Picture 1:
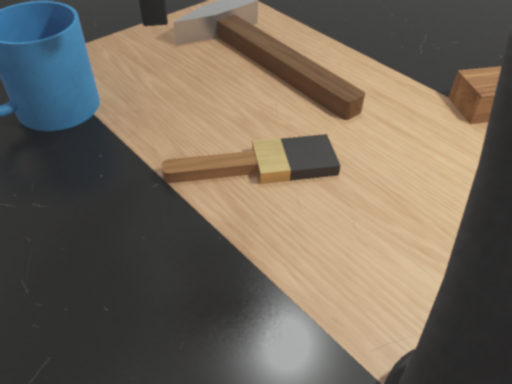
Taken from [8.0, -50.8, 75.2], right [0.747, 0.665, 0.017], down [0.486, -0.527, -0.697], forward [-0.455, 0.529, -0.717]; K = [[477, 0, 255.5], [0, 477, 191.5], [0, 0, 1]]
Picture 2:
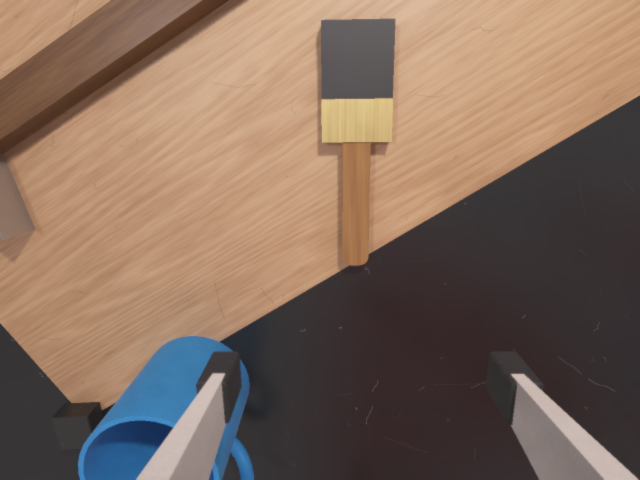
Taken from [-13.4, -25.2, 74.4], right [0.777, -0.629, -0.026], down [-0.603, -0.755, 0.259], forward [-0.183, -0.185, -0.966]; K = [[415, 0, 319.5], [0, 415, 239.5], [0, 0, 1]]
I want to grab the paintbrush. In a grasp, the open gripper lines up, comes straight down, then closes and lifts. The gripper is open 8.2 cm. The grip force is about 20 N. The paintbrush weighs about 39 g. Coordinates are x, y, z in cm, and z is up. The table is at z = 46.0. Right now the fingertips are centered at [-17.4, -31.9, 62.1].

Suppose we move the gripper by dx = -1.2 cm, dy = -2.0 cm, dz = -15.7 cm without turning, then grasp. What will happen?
The fingers miss it, and close on air.

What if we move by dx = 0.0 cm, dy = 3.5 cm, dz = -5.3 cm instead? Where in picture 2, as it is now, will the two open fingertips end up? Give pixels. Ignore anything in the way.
[214, 249] and [399, 247]
